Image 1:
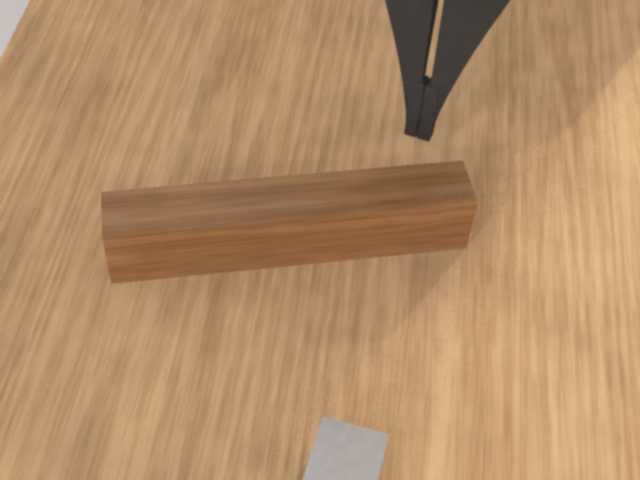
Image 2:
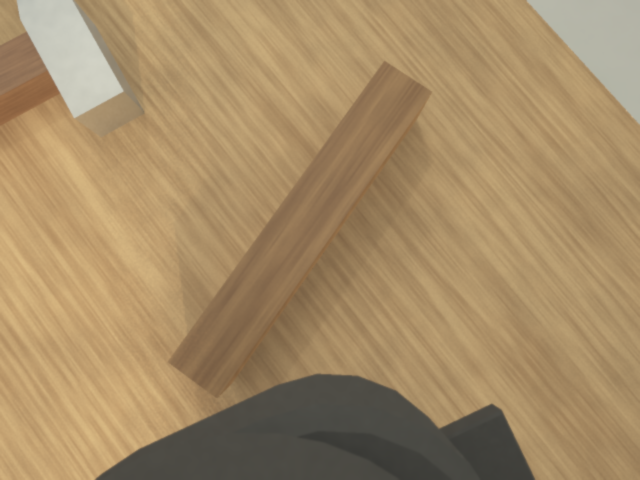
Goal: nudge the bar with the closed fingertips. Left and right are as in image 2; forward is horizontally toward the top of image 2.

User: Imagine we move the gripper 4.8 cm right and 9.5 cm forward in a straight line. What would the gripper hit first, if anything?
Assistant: Nothing
